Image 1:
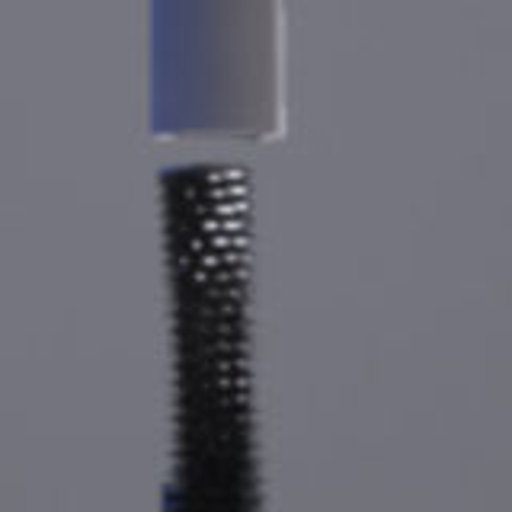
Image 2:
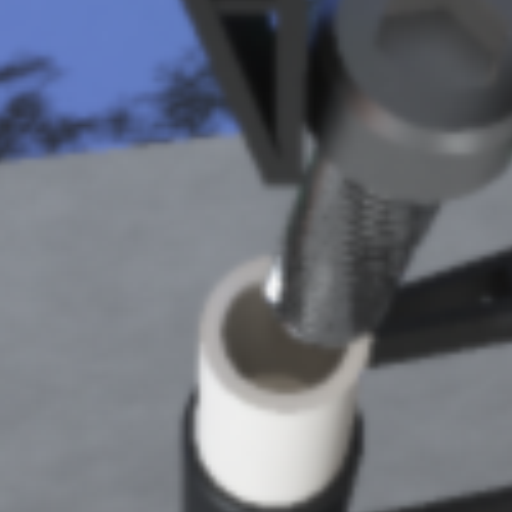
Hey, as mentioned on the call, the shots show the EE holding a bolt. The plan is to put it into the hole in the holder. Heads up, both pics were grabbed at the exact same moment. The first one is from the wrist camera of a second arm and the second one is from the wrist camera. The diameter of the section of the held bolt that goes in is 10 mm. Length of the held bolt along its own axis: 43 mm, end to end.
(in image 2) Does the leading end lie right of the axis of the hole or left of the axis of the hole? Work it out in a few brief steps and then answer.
Leading end at [325, 291], hole at [285, 333]
Gap along the axis ≈ 3.5 mm
Pushed straight in, it lands at [323, 307]
Its miss has a component of 33.7 px right
Scale that way ≈ 12.41 px/mm
Offset = 33.7 / 12.41 = 2.7 mm
So: Right
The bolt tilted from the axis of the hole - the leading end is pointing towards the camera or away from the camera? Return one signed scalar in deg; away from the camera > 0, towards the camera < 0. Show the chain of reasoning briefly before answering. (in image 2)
If it were straight, the bolt would be seen about 22° from end-on
It's seen about 24° from end-on
Its rear end leans 24 - 22 = 2° away from the camera, so its leading end points towards the camera
So: -2
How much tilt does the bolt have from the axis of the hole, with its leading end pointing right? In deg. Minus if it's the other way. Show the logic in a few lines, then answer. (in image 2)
Leading end at [325, 291]
30 mm back along its center line: [401, 124]
If it were straight, that would be at [353, 122]
The difference has a component of 48.1 px right
At about 14.91 px/mm, that's 48.1 / 14.91 = 3.2 mm
Its rear end leans asin(3.2 / 30) = 6° that way, so its leading end points left
So: -6
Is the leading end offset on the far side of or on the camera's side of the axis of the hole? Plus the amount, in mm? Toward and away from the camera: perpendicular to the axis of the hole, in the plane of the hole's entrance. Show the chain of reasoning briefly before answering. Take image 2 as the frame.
Image 2: leading end at [325, 291], hole at [285, 333]
Image 1: leading end at [204, 169], hole at [217, 136]
Let g be the gap along the axis, d the offset away from image 2's camera, and s the offset to the right in image 2
s ≈ 2.7 mm
In image 2 it looks 3.7 mm out along the axis: 0.36 g + 0.93 d - 0.02 s = 3.7
In image 1 it looks 3.3 mm out along the axis: 1.0 g - 0.02 d - 0.05 s = 3.3
Solving: g = 3.5 mm, d = 2.7 mm
So: Far side, 2.7 mm
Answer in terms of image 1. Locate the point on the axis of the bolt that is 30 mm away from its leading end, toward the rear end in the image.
[216, 488]
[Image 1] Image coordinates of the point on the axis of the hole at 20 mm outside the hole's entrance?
[219, 337]
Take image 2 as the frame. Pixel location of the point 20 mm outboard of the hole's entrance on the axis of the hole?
[297, 234]
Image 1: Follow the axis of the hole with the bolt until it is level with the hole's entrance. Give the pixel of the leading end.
[204, 134]
